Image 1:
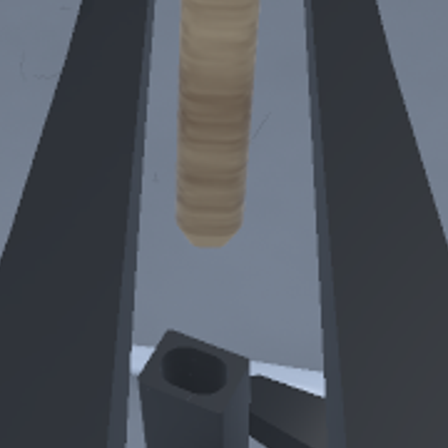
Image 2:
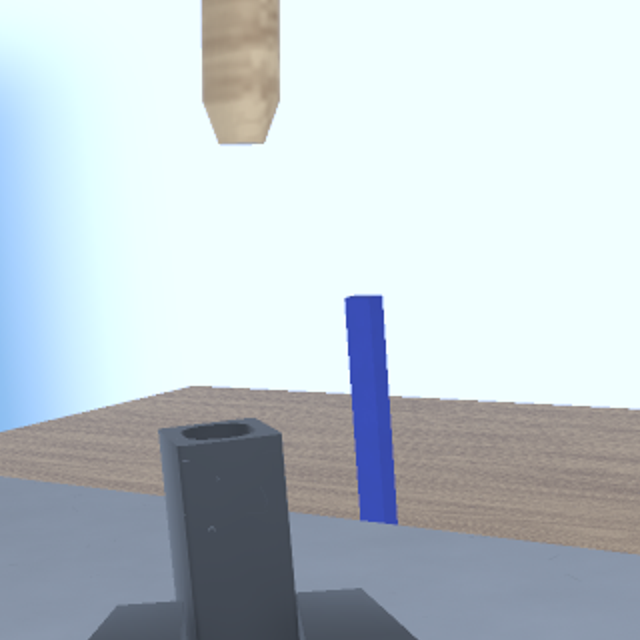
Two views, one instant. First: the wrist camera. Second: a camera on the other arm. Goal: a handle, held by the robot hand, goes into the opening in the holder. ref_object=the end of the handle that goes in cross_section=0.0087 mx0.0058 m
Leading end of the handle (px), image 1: (208, 237)
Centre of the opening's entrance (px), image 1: (194, 370)
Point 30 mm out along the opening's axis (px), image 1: (189, 255)
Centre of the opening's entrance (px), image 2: (217, 431)
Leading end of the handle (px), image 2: (241, 143)
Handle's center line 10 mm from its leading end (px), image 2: (240, 37)
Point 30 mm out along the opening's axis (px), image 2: (188, 125)
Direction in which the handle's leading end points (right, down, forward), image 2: [0.00, 0.98, 0.19]
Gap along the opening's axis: 27.9 mm
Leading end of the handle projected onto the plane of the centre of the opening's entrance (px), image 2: (266, 425)
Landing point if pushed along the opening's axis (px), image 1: (210, 345)
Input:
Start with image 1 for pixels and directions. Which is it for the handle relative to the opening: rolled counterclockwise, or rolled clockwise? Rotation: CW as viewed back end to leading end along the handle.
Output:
Counterclockwise
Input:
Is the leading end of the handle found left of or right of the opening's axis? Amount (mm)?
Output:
Right, 2.5 mm
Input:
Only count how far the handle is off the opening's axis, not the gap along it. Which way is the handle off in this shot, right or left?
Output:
It's off to the right.
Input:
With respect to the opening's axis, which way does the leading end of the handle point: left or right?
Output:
Left
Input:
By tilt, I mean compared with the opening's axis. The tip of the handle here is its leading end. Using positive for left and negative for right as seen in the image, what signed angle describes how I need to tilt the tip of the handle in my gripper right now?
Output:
-2.4°
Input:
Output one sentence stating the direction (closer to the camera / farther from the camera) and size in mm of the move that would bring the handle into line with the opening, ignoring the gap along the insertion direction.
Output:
Move it 4.4 mm closer to the camera.
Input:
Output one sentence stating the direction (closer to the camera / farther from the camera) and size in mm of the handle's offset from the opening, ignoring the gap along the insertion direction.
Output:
The handle is 4.4 mm farther from the camera.
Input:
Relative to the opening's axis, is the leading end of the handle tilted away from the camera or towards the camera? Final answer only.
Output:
Towards
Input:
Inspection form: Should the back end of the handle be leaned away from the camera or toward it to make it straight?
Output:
The back end should be leaned 4.0° toward the camera.
